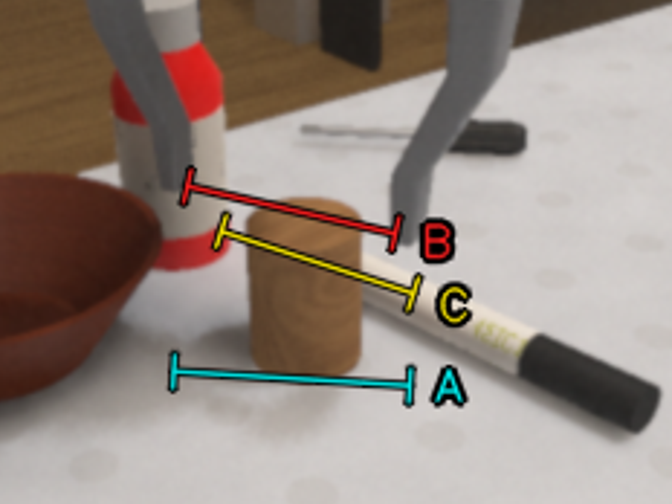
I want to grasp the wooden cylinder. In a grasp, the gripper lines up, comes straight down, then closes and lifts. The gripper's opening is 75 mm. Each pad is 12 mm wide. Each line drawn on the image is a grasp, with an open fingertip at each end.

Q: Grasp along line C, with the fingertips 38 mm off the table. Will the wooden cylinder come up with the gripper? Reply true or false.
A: true
